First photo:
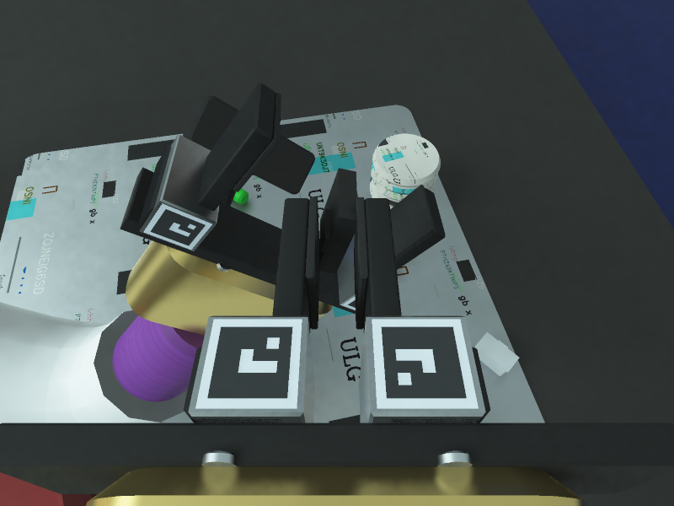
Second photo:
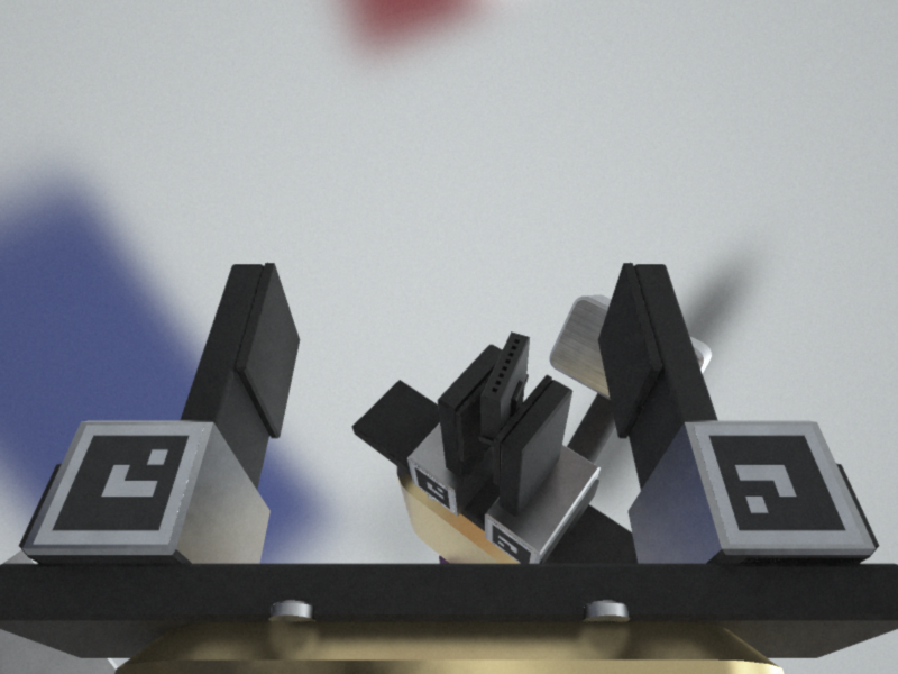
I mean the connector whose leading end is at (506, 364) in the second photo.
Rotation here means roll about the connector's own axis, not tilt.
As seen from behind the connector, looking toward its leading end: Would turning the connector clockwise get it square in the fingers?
No
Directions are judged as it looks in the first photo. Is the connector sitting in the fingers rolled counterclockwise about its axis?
No
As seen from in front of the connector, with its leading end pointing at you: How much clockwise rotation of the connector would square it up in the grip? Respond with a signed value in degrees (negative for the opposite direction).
15
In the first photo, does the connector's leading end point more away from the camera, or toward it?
Away
